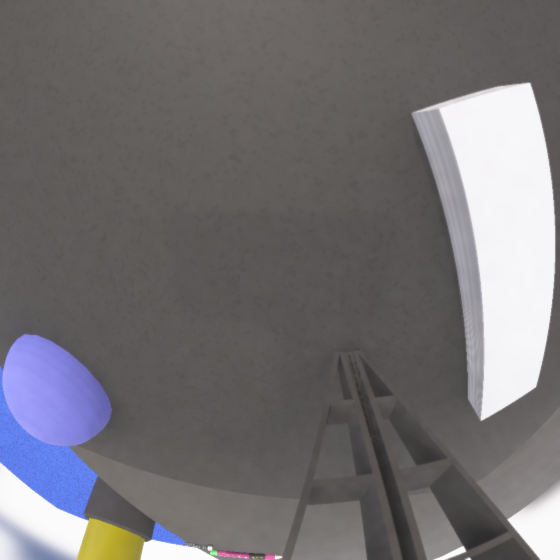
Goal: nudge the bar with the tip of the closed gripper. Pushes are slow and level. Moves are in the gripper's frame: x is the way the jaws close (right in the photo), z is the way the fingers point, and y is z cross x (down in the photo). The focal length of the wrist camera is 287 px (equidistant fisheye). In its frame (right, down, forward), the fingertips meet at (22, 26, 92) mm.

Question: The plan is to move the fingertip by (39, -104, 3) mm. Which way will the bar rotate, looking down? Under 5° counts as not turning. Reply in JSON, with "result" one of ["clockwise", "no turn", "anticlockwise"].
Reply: {"result": "clockwise"}

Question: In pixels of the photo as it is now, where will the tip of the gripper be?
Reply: (494, 44)

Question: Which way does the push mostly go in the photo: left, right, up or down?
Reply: up

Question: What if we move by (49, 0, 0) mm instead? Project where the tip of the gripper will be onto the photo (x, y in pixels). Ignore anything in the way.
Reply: (465, 347)
